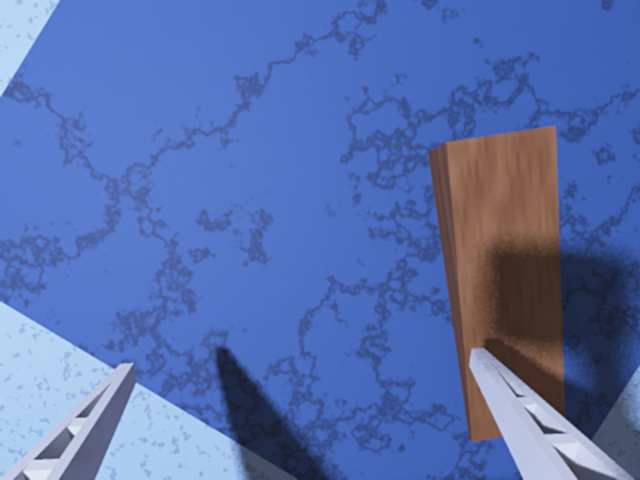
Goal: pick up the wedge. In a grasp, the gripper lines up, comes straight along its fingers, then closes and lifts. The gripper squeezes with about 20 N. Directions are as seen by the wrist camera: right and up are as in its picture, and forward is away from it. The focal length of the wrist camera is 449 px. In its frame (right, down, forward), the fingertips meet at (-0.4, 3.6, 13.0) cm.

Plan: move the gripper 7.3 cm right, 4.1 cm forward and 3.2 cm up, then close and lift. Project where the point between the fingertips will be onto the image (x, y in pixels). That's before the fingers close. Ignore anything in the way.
(499, 251)

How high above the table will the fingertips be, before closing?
0.8 cm

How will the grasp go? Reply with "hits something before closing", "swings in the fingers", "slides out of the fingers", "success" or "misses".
success
